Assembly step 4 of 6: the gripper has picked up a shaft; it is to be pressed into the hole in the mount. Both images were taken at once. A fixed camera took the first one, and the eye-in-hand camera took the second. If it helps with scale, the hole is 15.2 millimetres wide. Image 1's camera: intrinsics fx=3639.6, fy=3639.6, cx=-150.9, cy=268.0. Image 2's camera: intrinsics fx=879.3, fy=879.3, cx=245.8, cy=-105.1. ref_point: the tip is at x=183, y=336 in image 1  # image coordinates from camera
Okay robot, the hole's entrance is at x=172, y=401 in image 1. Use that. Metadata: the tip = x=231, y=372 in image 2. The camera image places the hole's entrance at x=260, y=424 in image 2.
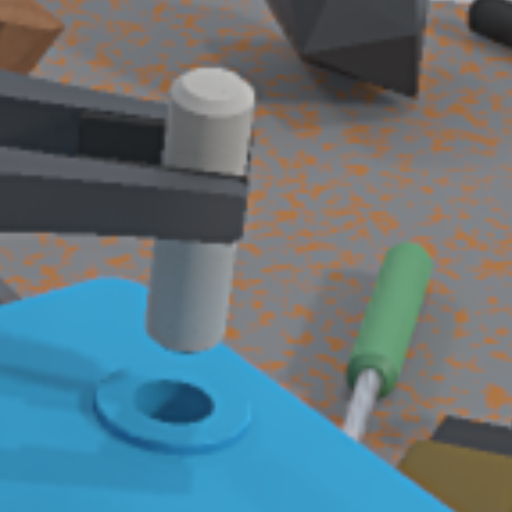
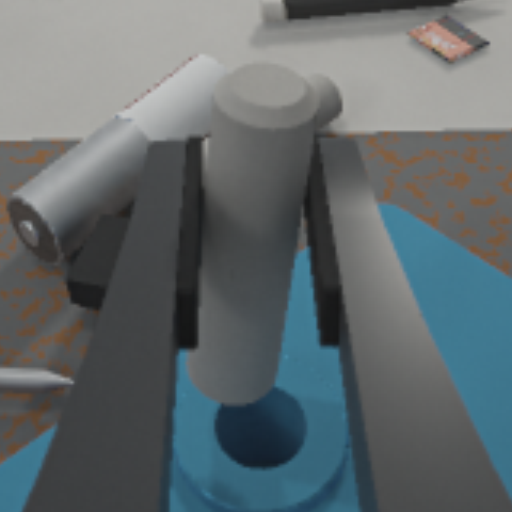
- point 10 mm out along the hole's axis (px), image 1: x=179, y=354
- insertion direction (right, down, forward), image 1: [-0.07, 0.87, 0.49]
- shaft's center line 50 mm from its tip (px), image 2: x=264, y=110
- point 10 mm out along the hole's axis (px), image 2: x=260, y=379
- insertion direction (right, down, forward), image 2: [0.00, 0.93, 0.36]
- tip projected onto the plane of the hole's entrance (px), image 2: x=231, y=422
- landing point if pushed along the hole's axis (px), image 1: x=176, y=388

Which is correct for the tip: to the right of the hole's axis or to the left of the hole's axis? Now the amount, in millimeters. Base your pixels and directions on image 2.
left, 4.8 mm

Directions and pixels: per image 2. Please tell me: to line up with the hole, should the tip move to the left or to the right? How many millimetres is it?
right, 4.8 mm

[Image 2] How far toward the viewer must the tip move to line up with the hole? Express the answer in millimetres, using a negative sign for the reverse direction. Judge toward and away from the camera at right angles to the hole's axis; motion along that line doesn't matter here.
0.4

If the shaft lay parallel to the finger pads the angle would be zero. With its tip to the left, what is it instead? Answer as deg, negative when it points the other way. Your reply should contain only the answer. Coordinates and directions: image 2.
6

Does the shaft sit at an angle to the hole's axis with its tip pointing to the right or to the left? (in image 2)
left

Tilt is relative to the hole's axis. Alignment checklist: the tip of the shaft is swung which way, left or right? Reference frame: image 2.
left

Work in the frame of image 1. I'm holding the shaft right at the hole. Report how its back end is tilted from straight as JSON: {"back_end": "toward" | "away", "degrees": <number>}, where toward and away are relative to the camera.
{"back_end": "toward", "degrees": 6}
